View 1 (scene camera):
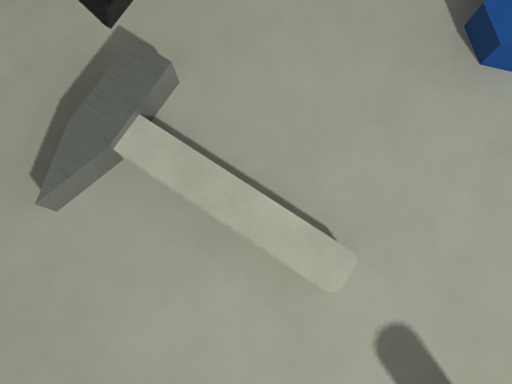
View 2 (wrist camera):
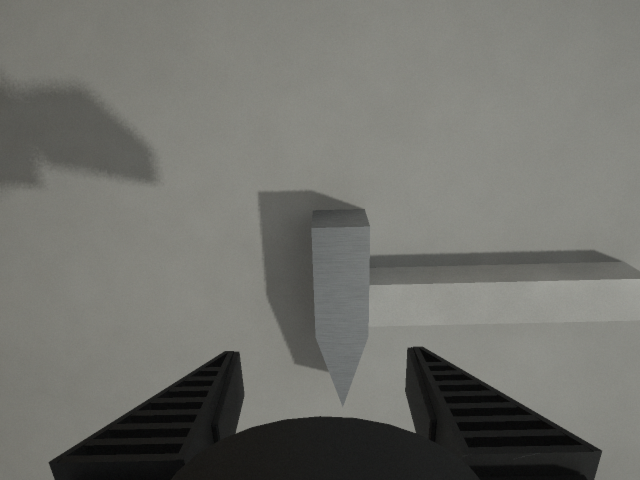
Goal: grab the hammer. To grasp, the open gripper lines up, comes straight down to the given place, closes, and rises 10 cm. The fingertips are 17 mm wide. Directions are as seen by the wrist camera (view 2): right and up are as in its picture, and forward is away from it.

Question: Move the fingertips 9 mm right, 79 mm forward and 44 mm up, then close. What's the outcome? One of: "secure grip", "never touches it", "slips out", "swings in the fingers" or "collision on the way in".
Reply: secure grip

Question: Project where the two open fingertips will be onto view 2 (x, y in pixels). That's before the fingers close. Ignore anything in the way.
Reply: [289, 233] and [390, 230]

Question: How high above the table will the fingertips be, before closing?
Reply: 16 mm
